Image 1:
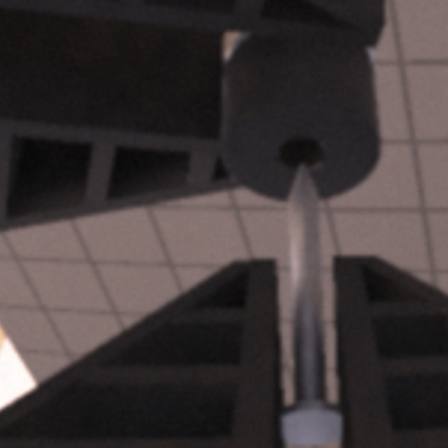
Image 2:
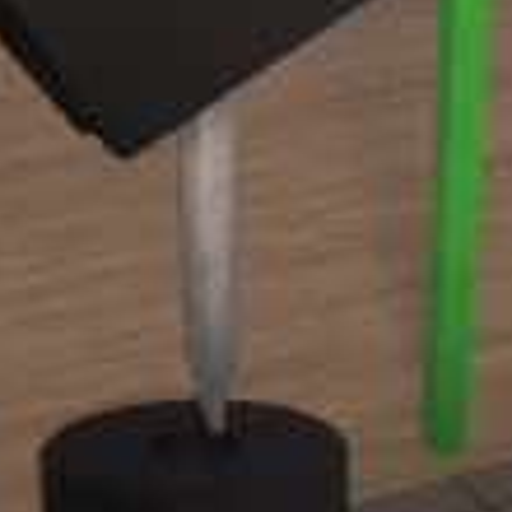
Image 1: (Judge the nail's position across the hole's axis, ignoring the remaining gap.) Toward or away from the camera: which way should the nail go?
Toward the camera

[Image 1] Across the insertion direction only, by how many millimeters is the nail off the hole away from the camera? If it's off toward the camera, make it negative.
+1.3 mm
